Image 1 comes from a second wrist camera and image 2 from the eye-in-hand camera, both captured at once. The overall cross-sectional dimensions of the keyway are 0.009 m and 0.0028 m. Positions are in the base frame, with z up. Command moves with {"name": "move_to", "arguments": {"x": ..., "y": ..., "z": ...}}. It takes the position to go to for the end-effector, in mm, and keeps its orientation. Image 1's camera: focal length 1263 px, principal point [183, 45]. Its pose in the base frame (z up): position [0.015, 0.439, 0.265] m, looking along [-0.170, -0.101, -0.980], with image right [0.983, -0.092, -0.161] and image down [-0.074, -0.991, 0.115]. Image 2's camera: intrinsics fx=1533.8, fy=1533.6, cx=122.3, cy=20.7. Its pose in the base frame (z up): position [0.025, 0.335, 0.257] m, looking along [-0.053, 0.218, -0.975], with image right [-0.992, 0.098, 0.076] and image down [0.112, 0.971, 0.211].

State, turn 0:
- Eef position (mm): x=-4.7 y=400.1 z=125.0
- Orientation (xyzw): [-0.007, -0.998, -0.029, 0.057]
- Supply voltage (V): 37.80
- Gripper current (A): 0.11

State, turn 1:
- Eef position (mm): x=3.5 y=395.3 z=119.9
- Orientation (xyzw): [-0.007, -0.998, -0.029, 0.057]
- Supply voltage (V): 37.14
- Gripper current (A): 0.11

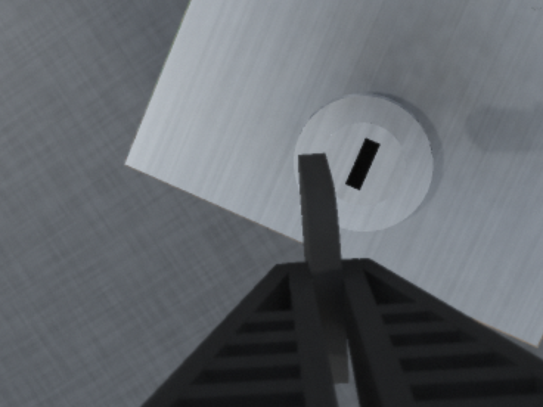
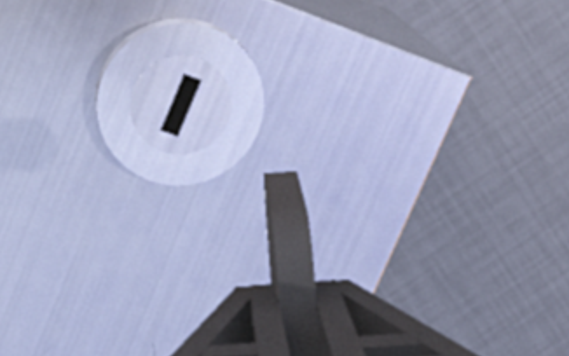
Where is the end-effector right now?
x=3.5 y=395.3 z=119.9
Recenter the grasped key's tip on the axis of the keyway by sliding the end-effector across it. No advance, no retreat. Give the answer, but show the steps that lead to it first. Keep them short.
Now at x=3.5 y=395.3 z=119.9
Move by x=6.9 y=-4.2 z=0.0
x: 3.5 + 6.9 = 10.4
y: 395.3 - 4.2 = 391.1
z: 119.9 + 0.0 = 119.9
So: {"name": "move_to", "arguments": {"x": 10.4, "y": 391.1, "z": 119.9}}
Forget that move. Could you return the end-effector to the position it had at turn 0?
{"name": "move_to", "arguments": {"x": -4.7, "y": 400.1, "z": 125.0}}
